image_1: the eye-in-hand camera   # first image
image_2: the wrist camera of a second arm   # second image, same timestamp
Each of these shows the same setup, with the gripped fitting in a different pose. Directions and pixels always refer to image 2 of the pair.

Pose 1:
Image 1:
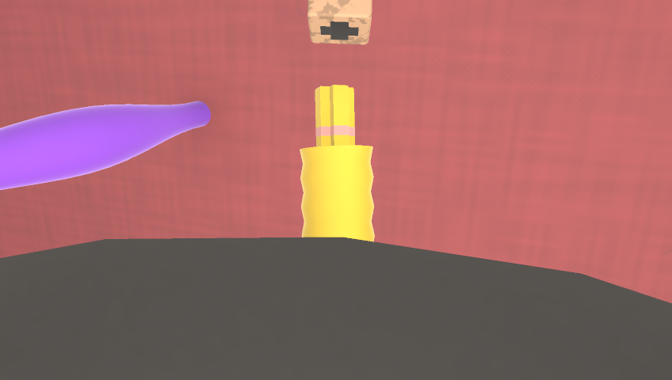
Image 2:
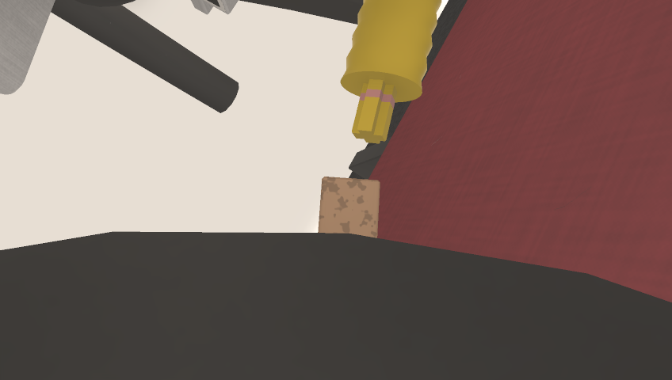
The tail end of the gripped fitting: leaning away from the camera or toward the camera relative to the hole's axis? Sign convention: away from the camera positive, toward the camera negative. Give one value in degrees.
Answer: +4
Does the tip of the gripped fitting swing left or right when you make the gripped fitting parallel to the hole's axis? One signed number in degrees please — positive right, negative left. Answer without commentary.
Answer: +10
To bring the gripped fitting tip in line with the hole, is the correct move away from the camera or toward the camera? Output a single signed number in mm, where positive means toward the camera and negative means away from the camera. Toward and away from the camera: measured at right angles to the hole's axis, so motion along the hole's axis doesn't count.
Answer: -0.4
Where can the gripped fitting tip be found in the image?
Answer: (368, 137)
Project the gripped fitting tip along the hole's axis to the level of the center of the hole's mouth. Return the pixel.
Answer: (365, 184)

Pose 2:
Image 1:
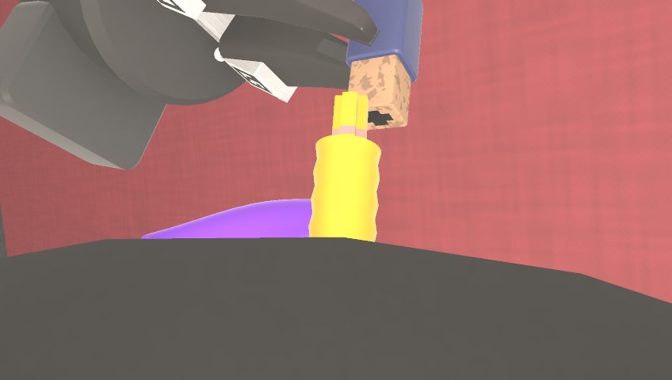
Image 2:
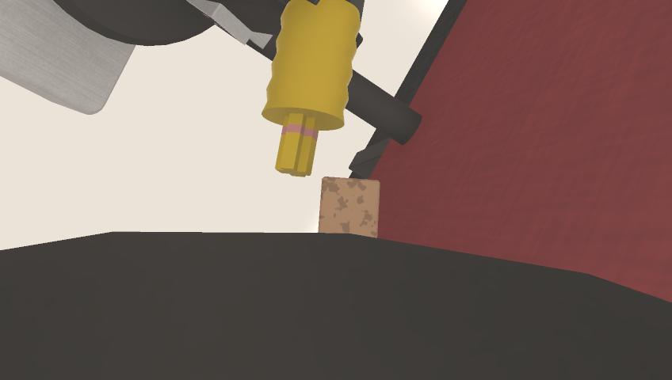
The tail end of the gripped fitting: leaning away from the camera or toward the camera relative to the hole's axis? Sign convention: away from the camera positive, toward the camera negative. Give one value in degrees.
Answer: 0
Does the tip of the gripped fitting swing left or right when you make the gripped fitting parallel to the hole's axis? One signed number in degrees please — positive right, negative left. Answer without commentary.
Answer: +5
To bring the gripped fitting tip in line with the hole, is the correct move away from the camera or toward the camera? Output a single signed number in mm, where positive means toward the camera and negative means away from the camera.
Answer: -0.5
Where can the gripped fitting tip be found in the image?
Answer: (292, 172)
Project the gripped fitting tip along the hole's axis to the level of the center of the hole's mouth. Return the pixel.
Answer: (292, 178)

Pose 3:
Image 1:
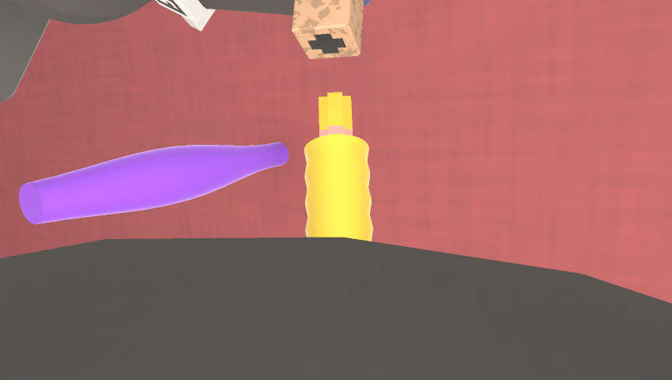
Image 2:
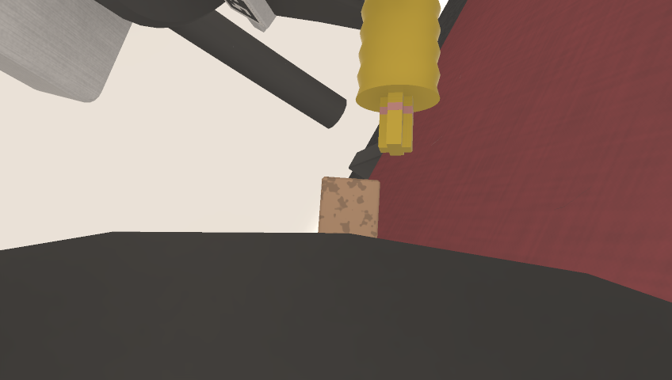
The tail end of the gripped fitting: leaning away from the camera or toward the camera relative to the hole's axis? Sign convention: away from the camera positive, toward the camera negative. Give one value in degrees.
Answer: +6
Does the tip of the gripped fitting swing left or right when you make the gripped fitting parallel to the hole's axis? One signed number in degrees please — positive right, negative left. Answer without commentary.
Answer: 0
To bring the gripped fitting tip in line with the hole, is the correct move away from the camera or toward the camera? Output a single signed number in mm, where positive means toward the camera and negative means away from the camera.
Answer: +0.6
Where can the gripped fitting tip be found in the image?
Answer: (395, 149)
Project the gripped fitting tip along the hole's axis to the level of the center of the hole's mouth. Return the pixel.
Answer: (393, 186)

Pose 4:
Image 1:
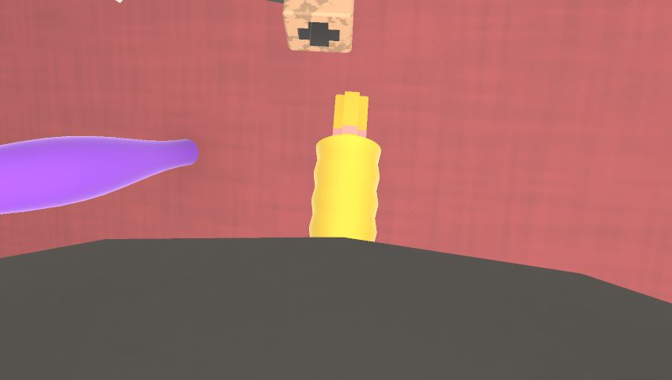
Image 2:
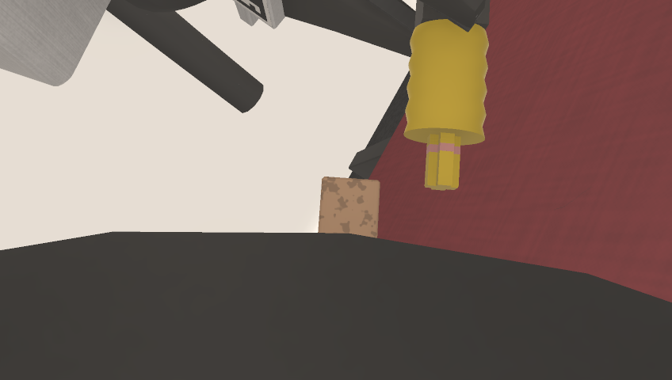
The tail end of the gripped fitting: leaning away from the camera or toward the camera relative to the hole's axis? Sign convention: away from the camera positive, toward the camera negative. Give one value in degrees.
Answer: -1
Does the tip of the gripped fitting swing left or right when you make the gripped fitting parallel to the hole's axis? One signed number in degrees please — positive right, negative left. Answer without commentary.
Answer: +1
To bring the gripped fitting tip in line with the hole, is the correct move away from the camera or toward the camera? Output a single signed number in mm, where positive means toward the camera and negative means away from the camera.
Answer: +9.3
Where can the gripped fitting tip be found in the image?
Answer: (441, 187)
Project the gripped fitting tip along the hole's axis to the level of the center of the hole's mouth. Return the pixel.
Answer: (440, 195)

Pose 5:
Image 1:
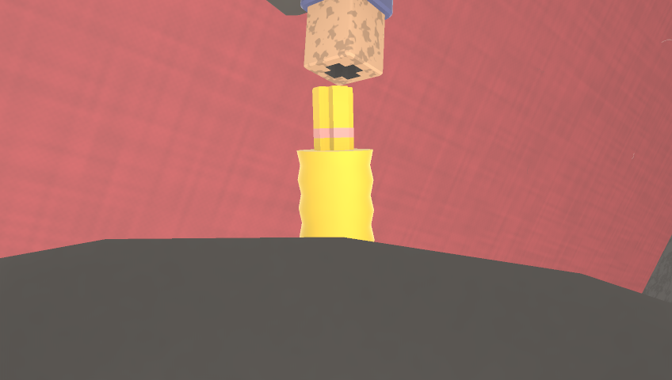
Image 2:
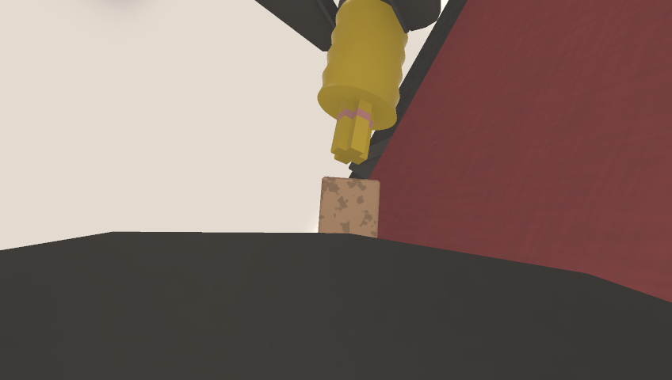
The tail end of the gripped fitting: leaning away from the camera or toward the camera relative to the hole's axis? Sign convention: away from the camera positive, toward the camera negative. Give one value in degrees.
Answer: +15
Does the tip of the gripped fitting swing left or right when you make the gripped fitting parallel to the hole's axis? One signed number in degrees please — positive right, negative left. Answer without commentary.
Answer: +6
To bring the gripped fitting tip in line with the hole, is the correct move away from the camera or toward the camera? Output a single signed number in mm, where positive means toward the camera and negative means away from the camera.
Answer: -4.0
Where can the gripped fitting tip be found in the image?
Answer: (348, 156)
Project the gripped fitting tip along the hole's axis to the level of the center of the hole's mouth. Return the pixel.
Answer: (347, 179)
